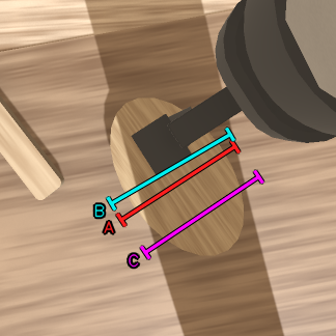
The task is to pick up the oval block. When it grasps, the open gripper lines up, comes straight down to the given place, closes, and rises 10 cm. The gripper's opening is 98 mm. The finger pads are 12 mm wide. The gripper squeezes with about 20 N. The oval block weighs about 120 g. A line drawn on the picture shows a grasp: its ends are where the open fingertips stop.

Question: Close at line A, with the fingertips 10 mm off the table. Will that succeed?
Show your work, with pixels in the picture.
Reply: Open fingertips: (121, 219) and (235, 146)
Way in: clear.
The fingers overlap it by 18 mm from their tips.
Width at the pads: 72 mm
Once gripped, the pads press on it head-on.
Weight: about 120 g
Center of mass: (176, 174), 6 mm horizontally from the middle of where it's gripped
The pads can hold that.
Answer: Yes.
